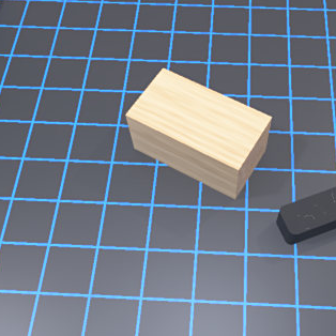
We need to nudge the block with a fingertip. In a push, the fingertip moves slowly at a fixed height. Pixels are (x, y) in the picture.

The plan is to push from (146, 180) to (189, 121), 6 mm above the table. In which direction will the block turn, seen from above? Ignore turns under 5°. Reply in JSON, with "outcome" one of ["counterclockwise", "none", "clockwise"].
{"outcome": "clockwise"}
